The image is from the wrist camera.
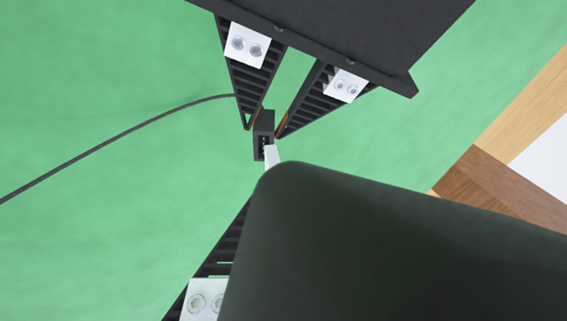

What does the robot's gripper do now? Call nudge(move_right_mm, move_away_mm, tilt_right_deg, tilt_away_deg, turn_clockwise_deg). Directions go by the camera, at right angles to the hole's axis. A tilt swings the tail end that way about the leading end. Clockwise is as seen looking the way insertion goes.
nudge(-4.5, 3.5, -10, 1, 2)
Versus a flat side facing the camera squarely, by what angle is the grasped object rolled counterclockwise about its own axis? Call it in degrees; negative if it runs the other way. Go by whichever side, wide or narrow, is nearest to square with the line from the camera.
-8
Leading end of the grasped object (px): [270, 157]
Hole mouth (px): [263, 147]
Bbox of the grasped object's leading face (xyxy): [264, 143, 275, 168]
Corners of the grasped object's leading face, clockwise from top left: [264, 145], [275, 143], [275, 167], [265, 168]
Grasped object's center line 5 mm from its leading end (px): [271, 163]
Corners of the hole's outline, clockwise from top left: [257, 135], [269, 135], [268, 159], [257, 158]
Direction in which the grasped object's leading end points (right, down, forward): [-0.19, -0.70, 0.68]
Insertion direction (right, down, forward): [-0.01, -0.72, 0.69]
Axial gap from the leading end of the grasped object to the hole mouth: 12 mm
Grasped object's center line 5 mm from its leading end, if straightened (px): [269, 163]
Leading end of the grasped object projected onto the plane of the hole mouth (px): [270, 144]
